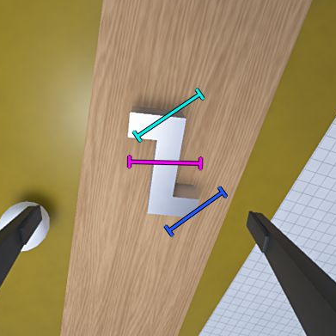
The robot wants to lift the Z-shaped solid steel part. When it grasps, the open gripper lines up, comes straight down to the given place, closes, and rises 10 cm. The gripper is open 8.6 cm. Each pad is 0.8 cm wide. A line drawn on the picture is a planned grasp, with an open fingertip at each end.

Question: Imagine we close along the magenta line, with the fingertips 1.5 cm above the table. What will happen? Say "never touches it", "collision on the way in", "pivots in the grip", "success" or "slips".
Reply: success
